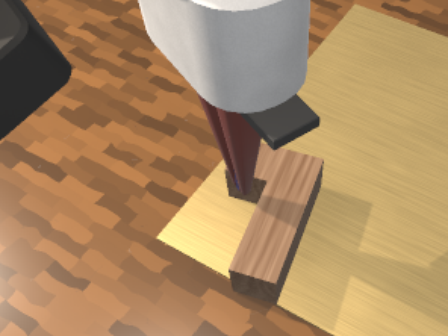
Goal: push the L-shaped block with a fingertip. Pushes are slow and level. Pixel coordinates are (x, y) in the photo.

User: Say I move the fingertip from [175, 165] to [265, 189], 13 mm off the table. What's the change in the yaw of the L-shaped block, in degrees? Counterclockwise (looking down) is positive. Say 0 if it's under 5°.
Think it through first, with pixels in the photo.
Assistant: In the photo, it goes mostly right.
The center of mass is at [273, 211].
The push's line passes above the center of mass.
Pushing right, above the center of mass, turns it clockwise.
Answer: -19
